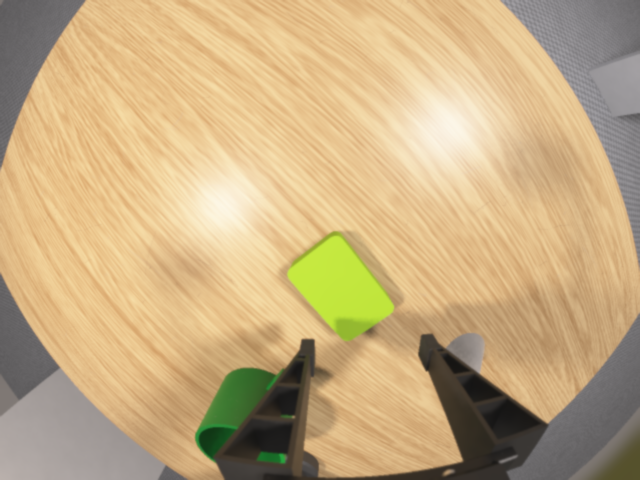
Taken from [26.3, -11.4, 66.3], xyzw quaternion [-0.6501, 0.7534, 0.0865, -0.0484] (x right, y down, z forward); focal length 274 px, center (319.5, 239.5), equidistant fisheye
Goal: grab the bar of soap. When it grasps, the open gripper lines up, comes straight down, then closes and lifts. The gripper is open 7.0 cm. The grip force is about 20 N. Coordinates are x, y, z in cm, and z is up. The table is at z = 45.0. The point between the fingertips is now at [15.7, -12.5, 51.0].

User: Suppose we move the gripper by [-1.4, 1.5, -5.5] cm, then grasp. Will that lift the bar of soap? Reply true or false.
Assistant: false

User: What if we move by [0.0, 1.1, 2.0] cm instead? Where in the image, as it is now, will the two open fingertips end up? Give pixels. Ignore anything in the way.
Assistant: [294, 369] and [410, 366]

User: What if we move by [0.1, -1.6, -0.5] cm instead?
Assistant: [338, 341] and [438, 335]
